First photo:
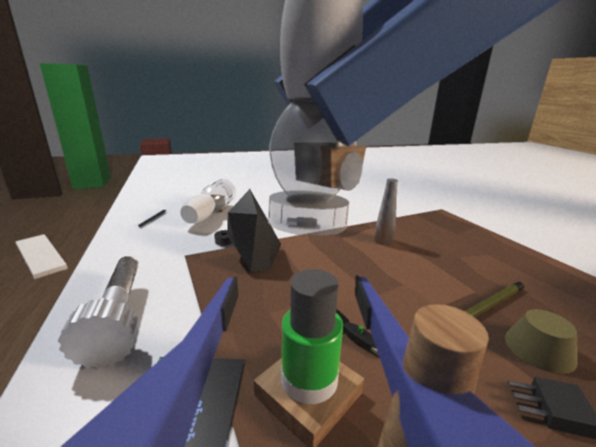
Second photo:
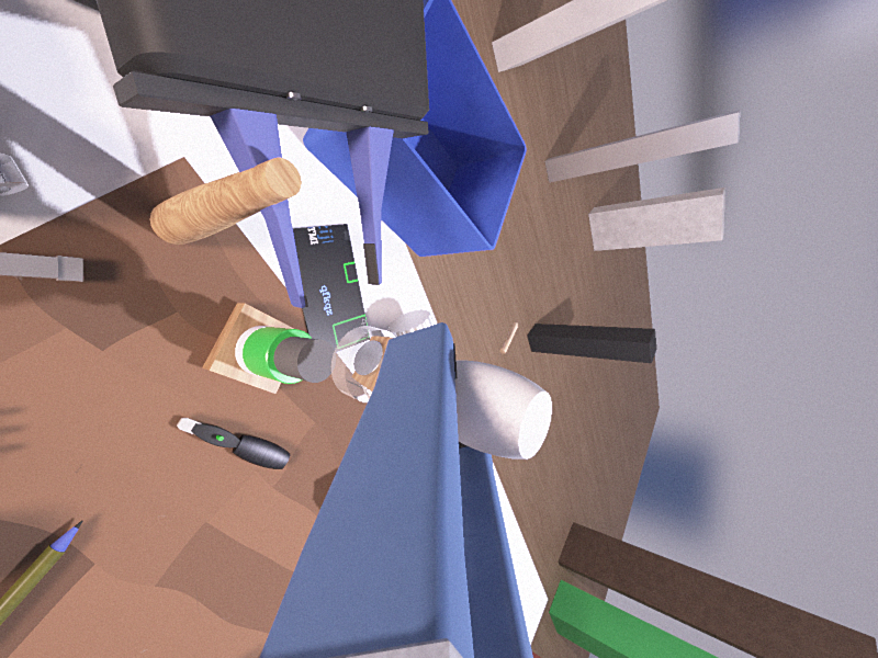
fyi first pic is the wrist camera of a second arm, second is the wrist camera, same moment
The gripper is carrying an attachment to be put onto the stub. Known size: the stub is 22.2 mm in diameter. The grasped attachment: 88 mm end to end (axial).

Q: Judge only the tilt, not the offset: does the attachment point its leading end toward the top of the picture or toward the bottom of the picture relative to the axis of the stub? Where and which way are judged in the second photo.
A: up
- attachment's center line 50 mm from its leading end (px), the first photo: (316, 96)
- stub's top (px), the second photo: (317, 361)
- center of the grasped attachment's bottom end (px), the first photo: (307, 223)
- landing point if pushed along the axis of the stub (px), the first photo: (304, 283)
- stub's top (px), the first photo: (314, 281)
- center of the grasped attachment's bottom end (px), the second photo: (361, 360)
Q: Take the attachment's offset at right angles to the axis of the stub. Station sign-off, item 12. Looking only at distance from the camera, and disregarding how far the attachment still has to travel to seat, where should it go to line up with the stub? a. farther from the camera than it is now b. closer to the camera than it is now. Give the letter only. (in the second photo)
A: b
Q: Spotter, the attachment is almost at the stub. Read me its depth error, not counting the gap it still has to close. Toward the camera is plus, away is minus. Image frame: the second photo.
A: -3.1 mm
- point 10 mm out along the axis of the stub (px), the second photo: (328, 363)
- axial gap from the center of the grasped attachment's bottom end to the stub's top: 30.7 mm
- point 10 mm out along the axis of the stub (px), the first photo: (315, 263)
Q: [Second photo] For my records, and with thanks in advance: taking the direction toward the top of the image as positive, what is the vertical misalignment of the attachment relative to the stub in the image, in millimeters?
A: +3.7 mm
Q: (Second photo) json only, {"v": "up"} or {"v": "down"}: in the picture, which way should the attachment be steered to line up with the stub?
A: {"v": "down"}
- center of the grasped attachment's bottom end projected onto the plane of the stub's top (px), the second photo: (324, 354)
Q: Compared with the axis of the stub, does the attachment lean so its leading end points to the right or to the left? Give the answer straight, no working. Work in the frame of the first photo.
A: left
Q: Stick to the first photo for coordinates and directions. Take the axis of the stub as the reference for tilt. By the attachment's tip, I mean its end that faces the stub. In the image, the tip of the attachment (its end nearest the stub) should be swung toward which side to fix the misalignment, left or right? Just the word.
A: right
